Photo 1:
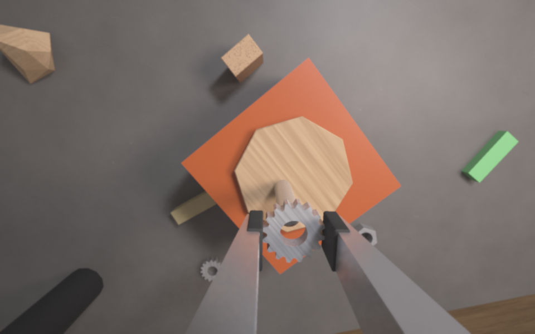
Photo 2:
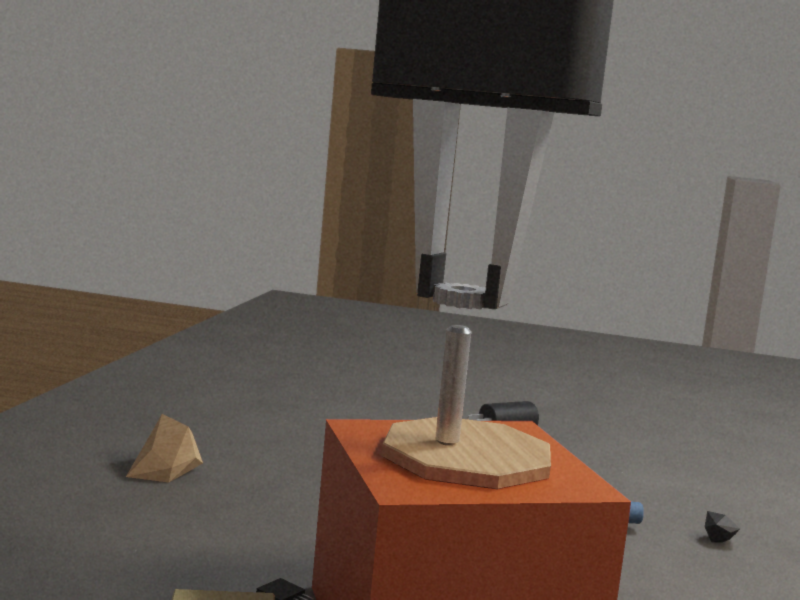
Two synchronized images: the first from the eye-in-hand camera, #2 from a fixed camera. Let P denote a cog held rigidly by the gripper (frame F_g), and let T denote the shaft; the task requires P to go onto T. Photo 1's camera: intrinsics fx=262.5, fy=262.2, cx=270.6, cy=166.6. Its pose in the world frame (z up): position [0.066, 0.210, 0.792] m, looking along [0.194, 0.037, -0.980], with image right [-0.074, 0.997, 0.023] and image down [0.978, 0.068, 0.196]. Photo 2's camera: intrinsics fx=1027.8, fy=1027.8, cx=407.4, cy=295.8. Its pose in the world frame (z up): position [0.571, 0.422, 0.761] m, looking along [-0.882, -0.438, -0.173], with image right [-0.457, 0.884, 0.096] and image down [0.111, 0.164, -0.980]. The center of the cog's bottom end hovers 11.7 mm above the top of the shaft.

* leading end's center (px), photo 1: (292, 227)
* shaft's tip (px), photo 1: (289, 217)
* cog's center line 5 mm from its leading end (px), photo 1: (293, 231)
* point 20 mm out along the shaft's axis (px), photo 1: (293, 234)
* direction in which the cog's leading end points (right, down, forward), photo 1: [-0.02, -0.20, 0.98]
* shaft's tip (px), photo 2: (459, 326)
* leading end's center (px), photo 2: (461, 303)
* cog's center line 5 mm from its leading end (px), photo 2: (463, 293)
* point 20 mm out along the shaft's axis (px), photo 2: (463, 286)
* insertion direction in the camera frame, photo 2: [-0.10, 0.98, 0.17]
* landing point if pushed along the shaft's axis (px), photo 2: (459, 326)
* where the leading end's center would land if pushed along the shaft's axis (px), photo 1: (289, 217)
